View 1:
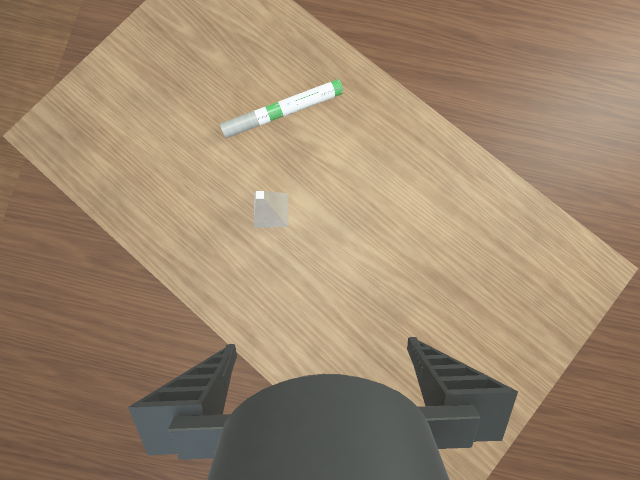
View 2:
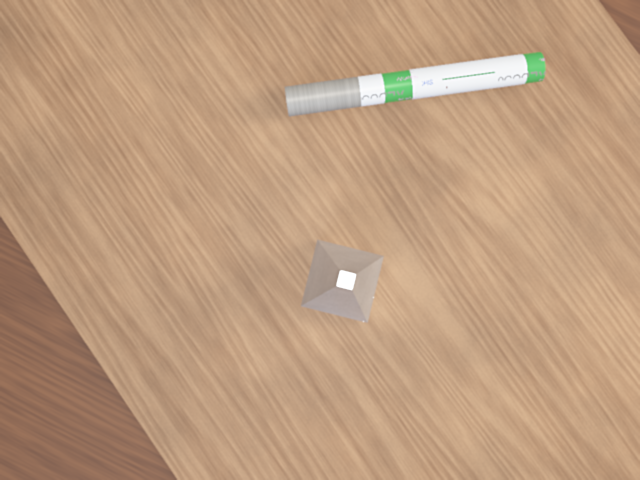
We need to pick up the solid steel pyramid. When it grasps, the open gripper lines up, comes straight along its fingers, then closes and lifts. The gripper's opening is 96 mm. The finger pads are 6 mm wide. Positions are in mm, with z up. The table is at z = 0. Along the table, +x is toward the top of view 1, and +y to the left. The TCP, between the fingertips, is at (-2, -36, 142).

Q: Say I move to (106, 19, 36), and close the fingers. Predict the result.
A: It's held firmly, and lifts cleanly.

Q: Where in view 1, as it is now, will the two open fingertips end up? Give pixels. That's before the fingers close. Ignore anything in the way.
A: (215, 207) and (314, 203)

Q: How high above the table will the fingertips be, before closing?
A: 36 mm
